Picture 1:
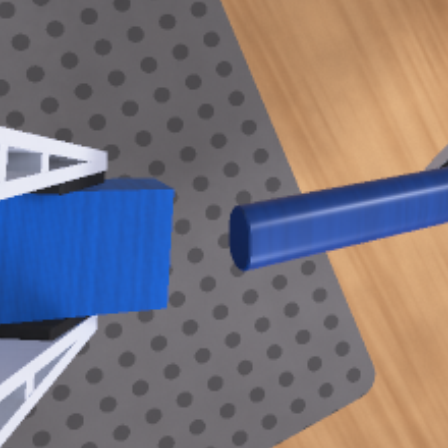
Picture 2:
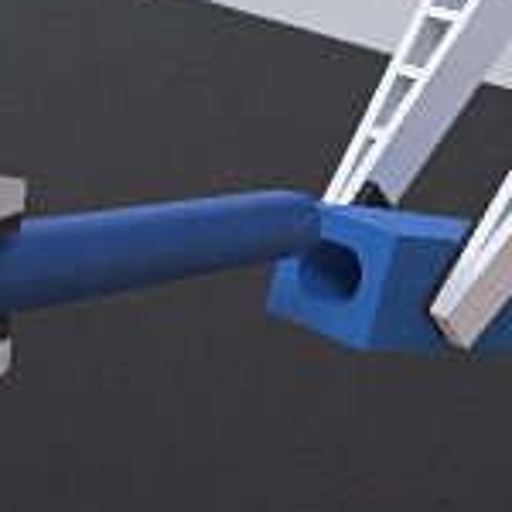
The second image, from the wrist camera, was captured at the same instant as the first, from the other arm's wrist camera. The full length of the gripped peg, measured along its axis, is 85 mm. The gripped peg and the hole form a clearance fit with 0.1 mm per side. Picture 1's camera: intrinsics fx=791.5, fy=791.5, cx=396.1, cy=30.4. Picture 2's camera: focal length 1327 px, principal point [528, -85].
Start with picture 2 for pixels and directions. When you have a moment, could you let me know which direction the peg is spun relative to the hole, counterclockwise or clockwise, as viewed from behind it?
Counterclockwise
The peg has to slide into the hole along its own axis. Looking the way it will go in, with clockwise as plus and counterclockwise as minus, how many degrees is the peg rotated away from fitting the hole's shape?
-8°
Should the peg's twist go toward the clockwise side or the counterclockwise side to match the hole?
clockwise
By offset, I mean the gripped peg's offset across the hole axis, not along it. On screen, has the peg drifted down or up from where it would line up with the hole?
Up
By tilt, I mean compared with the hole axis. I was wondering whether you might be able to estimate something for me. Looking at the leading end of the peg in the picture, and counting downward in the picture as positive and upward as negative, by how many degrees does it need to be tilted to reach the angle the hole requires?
+9°
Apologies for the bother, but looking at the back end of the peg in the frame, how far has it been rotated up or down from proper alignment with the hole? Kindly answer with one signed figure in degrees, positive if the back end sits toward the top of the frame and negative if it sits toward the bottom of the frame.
-9°
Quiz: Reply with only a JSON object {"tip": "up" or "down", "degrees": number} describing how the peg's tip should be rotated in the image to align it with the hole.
{"tip": "down", "degrees": 9}
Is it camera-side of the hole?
Yes.
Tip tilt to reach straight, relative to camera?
5° toward the camera.
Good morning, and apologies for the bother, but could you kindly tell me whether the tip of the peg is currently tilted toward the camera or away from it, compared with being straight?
Away
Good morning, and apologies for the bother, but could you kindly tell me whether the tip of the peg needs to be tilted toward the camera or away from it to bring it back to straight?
Toward
